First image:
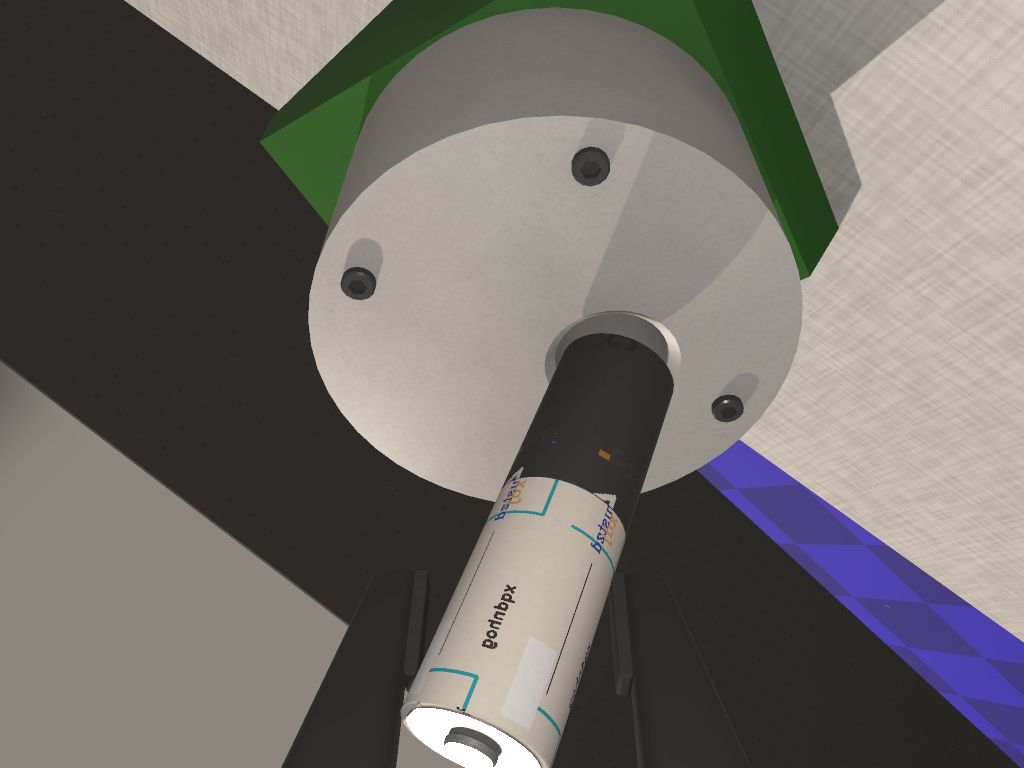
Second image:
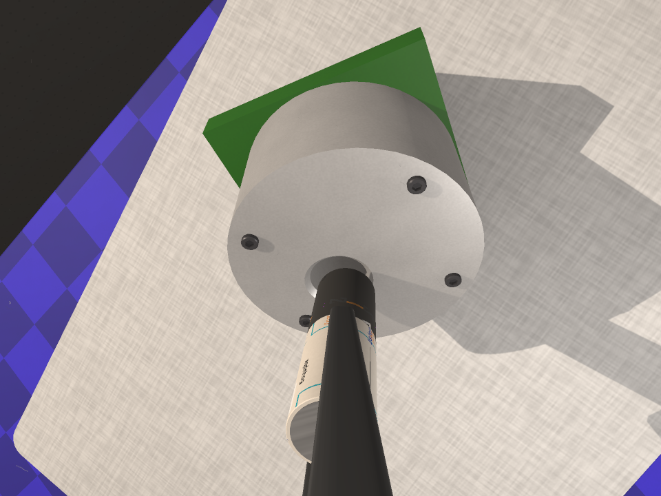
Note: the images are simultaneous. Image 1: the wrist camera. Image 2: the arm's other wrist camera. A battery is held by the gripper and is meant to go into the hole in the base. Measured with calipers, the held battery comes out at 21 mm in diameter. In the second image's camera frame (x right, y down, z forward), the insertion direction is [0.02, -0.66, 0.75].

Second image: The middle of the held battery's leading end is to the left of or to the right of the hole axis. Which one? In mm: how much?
2.6 mm right

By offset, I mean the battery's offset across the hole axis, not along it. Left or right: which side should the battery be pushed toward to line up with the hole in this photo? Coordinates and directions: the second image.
left

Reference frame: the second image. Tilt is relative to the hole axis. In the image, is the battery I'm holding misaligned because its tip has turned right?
Yes

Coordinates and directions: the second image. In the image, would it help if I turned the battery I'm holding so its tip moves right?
No

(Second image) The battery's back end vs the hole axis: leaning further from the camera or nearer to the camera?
Nearer

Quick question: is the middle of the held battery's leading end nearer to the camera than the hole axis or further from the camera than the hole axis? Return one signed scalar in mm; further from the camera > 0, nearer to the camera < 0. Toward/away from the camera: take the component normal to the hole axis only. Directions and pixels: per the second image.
+0.5
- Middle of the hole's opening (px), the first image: (612, 365)
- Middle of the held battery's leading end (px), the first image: (616, 375)
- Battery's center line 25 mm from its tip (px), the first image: (575, 481)
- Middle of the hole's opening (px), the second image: (338, 281)
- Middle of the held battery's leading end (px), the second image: (346, 294)
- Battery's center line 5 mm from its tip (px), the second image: (345, 300)
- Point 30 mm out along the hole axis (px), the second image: (338, 347)
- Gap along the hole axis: 6.0 mm
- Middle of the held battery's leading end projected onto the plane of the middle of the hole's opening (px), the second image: (345, 282)
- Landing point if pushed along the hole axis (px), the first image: (614, 354)
